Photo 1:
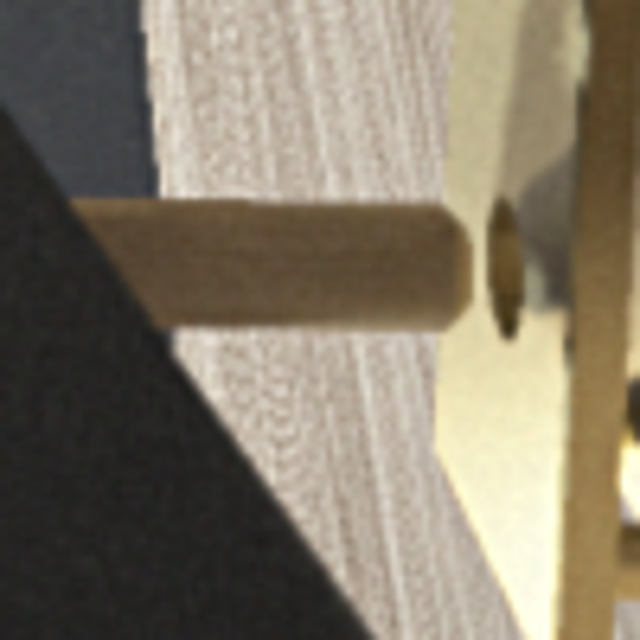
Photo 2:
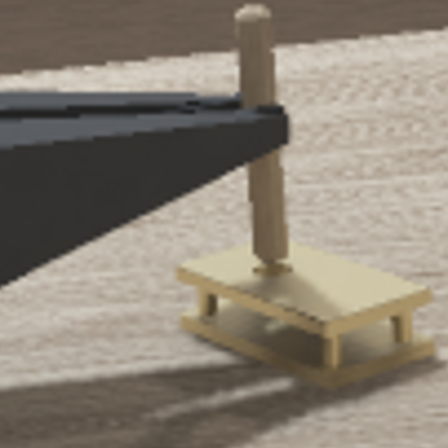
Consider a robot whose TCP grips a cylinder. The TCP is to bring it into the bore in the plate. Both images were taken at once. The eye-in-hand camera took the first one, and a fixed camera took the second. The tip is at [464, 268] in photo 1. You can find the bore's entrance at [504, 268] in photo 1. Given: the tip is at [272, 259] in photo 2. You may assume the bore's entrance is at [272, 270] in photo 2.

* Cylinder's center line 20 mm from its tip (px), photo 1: [180, 263]
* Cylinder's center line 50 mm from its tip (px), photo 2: [256, 69]
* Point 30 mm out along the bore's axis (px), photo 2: [263, 157]
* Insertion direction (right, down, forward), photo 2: [0.10, 0.96, 0.25]
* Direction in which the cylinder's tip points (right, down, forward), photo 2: [0.10, 0.96, 0.26]
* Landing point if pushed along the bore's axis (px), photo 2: [272, 269]
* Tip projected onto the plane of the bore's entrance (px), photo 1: [504, 268]
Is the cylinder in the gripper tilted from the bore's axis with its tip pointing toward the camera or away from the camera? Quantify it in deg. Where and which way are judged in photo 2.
0°
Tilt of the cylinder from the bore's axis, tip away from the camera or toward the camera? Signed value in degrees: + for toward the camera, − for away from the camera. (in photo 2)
0
